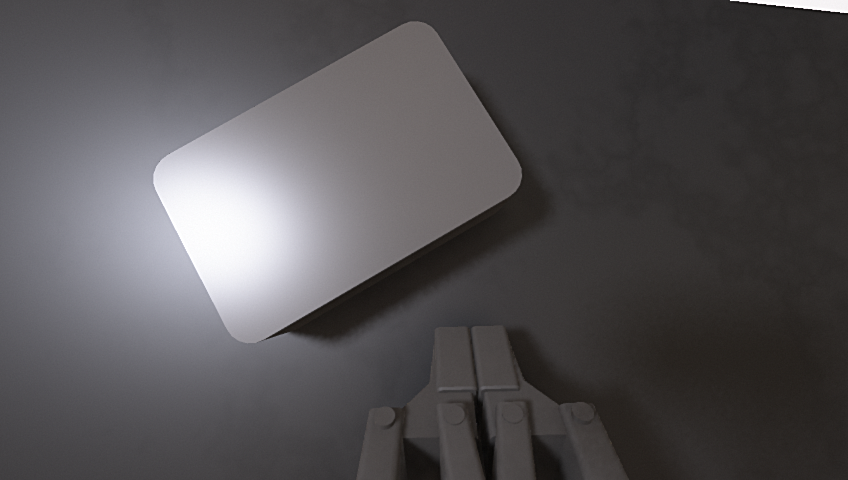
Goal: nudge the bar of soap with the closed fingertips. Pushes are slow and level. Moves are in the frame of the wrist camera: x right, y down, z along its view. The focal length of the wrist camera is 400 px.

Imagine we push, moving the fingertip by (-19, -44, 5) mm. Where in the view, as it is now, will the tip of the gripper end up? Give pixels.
(405, 202)

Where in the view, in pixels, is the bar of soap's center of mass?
(346, 187)

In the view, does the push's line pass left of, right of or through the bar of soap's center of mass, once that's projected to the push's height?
Right of it

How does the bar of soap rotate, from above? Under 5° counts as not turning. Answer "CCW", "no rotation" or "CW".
CCW
